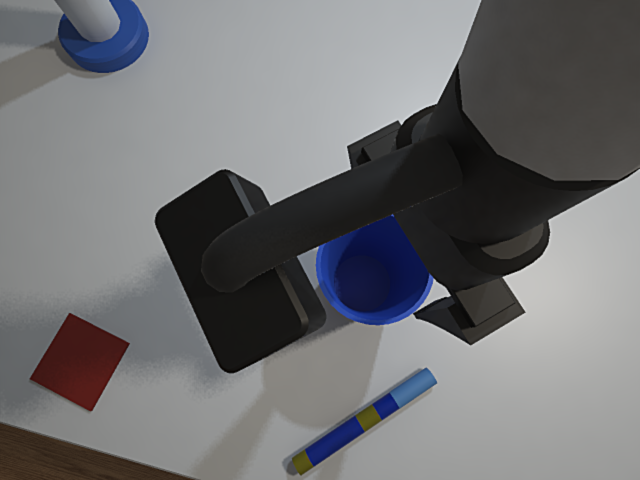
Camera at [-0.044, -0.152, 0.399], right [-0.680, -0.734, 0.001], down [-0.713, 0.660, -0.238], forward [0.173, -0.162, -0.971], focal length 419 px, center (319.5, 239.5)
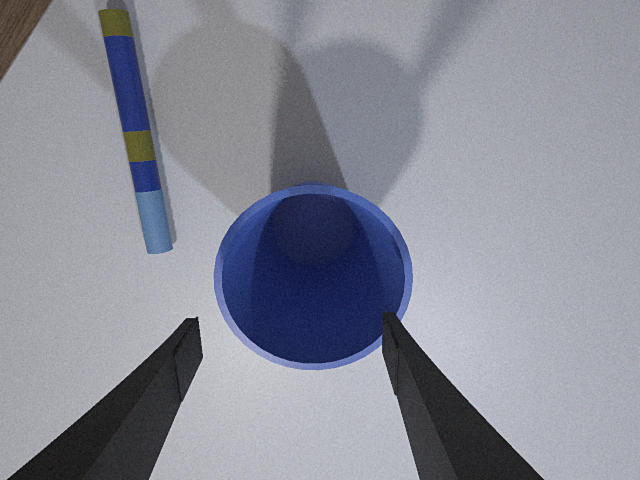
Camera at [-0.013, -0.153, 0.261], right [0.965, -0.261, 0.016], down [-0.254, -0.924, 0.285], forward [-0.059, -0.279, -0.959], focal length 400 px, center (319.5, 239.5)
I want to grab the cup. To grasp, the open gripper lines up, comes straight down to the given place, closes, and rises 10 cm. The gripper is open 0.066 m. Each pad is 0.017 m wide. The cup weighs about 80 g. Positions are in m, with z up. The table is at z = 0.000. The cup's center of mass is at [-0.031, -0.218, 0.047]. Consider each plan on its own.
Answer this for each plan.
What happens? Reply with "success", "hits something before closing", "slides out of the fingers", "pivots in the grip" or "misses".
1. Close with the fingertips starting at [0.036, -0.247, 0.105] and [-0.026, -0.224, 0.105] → misses
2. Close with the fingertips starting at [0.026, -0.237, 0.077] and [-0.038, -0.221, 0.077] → success
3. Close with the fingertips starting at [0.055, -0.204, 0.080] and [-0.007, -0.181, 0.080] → hits something before closing
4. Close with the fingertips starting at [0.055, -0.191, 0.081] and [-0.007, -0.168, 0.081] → misses
